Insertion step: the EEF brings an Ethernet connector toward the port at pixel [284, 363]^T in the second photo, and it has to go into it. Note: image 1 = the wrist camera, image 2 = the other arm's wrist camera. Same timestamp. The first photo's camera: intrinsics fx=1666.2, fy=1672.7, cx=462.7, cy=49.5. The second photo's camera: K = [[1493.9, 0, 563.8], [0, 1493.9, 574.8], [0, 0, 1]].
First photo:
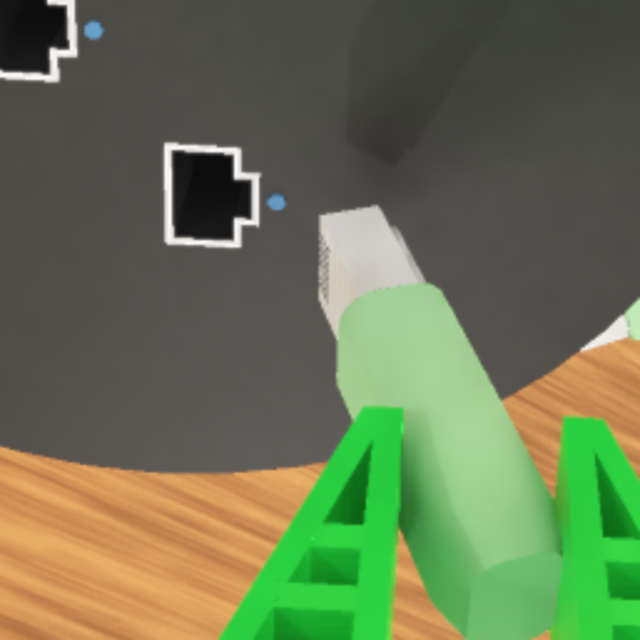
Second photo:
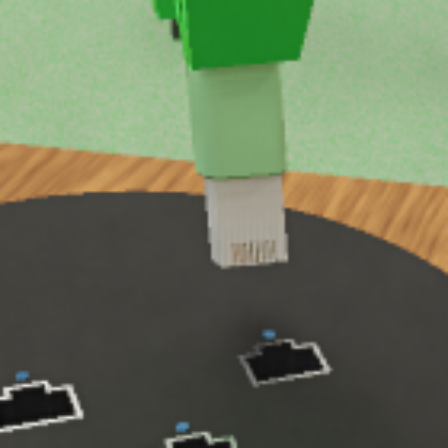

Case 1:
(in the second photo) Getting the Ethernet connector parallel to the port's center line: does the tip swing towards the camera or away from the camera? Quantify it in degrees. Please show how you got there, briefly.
If it were straight, the Ethernet connector would be seen about 57° from end-on
It's seen about 78° from end-on
Its rear end leans 78 - 57 = 21° away from the camera, so its tip points towards the camera
Final answer: away, 21°
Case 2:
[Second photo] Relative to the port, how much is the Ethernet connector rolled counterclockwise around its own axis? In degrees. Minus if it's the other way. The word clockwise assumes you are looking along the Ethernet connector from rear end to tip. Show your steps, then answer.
Across its tip, its midline runs from (217, 264) to (281, 258)
Matched to the port, that would run from (217, 264) to (282, 258)
So it's rolled about 1° counterclockwise
Final answer: 1
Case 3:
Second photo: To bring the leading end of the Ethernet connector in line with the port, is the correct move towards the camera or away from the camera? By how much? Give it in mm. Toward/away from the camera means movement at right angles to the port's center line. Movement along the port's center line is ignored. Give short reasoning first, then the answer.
The second photo: tip at (249, 261), port at (284, 363)
The first photo: tip at (347, 251), port at (202, 196)
Let g be the gap along the axis, d the offset away from the second photo's camera, and s the offset to the right in the second photo
s ≈ -5.5 mm
In the second photo it looks 17.7 mm out along the axis: 0.8 g + 0.6 d + 0.01 s = 17.7
In the first photo it looks 17.0 mm across the axis (right is positive): 1.0 d - 0.06 s = 17.0
Solving: g = 9.7 mm, d = 16.7 mm
Final answer: towards, 16.7 mm
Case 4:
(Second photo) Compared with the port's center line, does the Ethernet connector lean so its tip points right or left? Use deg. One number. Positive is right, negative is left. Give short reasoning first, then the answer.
Tip at (249, 261)
30 mm back along its center line: (233, 81)
If it were straight, that would be at (244, 102)
The difference has a component of 11.4 px left
At about 6.24 px/mm, that's 11.4 / 6.24 = 1.8 mm
Its rear end leans asin(1.8 / 30) = 3° that way, so its tip points right
Final answer: 3
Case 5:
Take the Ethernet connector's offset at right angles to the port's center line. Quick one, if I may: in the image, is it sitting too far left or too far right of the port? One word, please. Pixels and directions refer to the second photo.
left
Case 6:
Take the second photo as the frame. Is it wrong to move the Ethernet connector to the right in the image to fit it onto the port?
No
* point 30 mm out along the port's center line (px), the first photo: (156, 361)
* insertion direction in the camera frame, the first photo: [0.02, -0.47, 0.88]
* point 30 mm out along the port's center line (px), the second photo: (282, 210)
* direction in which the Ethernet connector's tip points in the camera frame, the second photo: [0.00, 0.92, 0.40]
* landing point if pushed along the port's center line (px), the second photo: (251, 307)
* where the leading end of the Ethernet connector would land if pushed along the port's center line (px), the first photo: (354, 202)
